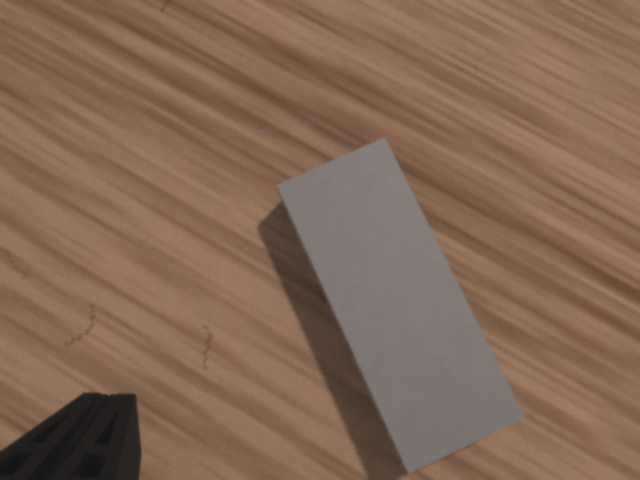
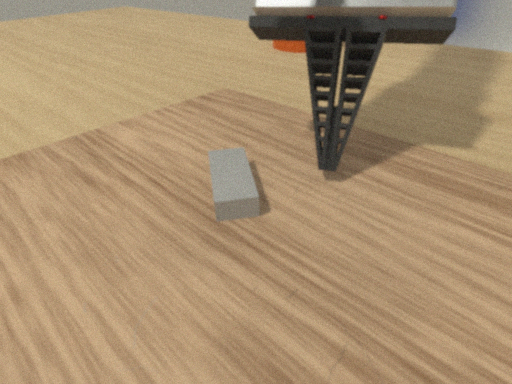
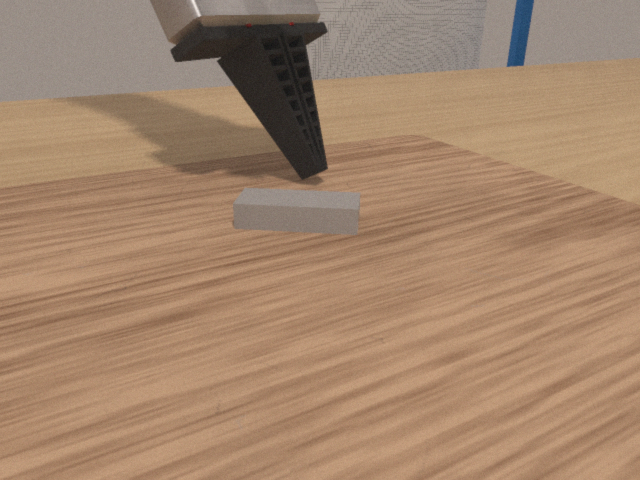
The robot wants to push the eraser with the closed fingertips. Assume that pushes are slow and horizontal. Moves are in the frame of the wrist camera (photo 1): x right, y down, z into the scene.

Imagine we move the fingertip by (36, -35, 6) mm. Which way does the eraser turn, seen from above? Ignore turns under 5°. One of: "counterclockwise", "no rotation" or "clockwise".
clockwise
